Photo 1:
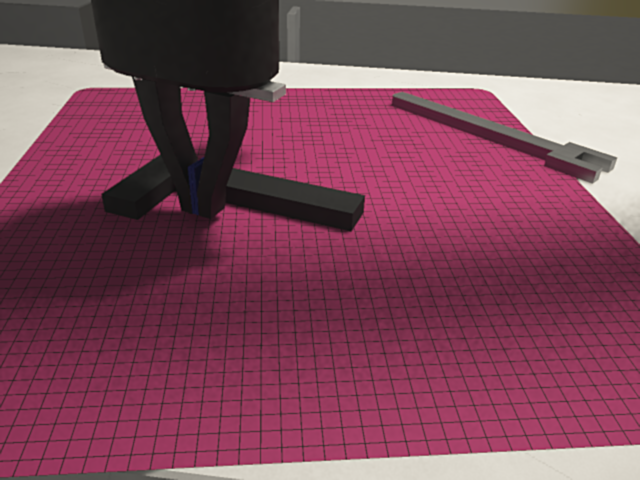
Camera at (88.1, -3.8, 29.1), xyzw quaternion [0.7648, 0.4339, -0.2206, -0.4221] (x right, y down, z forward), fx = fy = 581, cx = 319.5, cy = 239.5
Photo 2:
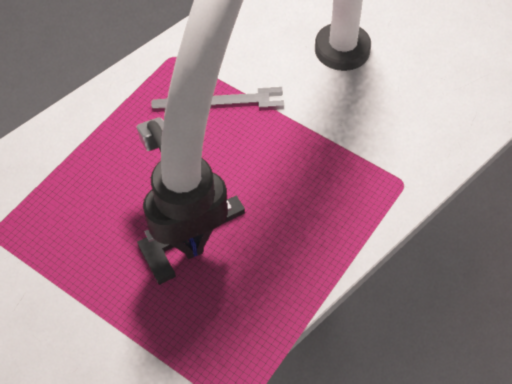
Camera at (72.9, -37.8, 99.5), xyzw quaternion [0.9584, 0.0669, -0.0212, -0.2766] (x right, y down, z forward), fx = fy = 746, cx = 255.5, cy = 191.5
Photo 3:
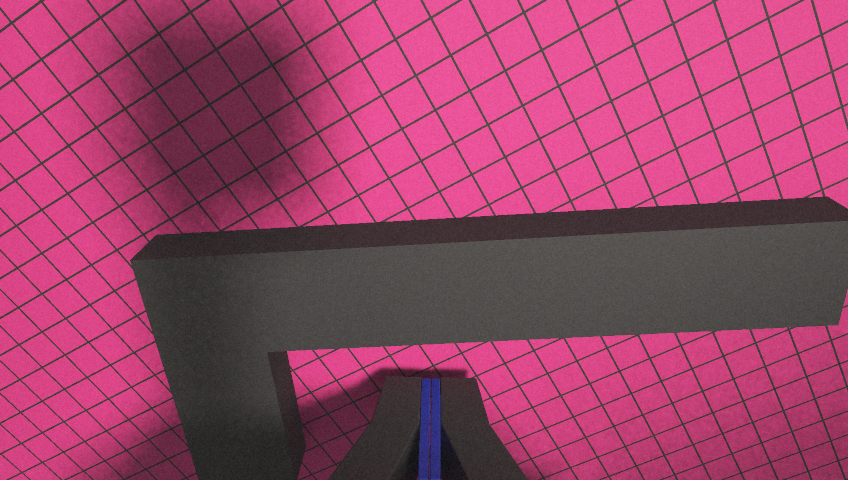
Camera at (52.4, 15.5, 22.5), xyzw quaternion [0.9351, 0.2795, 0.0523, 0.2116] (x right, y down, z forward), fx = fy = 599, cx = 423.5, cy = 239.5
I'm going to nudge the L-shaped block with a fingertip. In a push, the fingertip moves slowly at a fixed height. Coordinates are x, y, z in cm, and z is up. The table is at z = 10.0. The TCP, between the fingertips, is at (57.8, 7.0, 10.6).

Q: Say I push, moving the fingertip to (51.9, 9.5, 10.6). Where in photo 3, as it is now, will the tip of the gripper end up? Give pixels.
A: (263, 204)

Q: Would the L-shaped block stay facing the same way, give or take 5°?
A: No
